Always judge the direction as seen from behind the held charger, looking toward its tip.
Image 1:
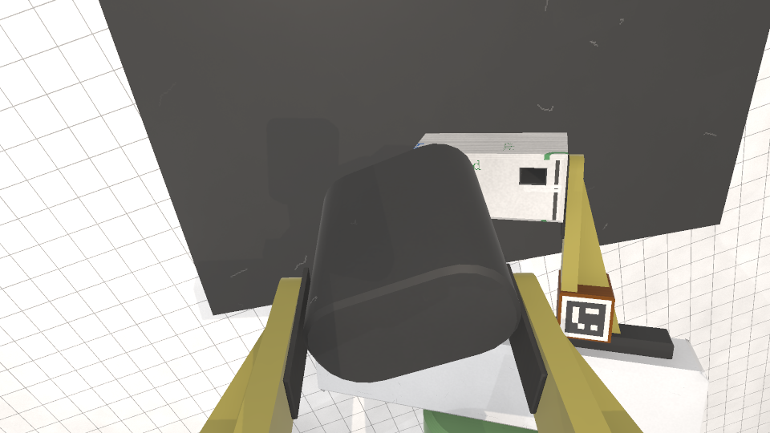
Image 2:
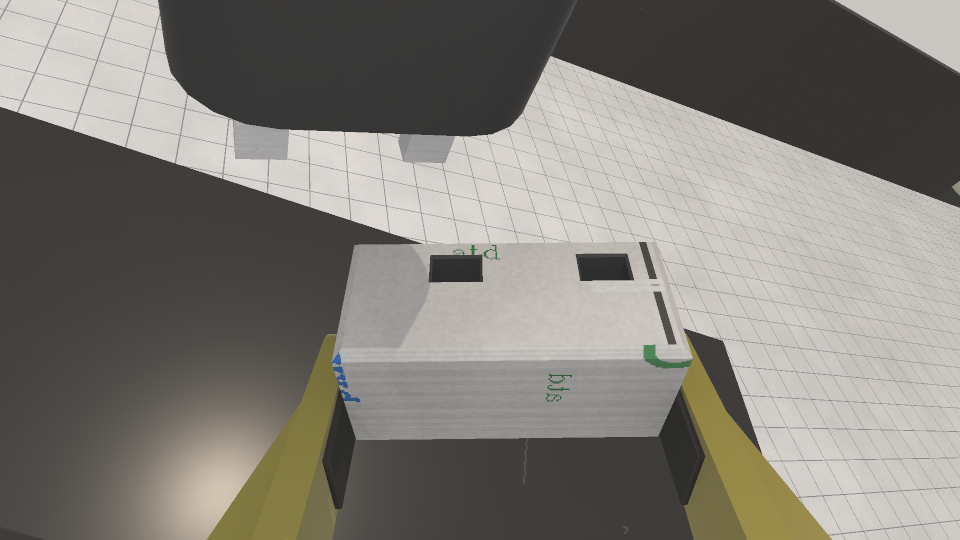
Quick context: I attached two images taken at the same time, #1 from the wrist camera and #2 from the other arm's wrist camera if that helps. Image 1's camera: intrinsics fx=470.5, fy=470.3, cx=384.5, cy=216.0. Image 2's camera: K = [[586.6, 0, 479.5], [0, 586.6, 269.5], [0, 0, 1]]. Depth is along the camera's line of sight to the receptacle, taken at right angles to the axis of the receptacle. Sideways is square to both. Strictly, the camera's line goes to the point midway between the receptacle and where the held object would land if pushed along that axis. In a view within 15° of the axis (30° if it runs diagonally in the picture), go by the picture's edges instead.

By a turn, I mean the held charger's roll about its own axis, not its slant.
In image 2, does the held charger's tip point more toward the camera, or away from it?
Away
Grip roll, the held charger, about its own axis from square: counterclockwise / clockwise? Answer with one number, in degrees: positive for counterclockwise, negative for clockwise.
22
